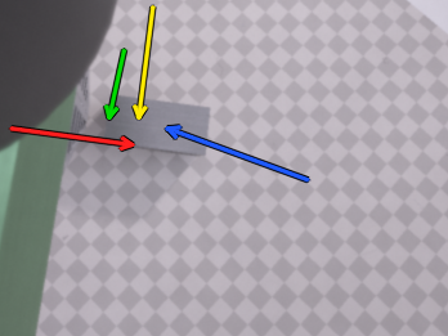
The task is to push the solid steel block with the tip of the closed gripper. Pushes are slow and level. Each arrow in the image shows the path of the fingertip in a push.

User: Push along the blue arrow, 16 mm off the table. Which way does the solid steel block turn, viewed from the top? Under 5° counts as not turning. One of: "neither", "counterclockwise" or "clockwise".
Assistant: neither
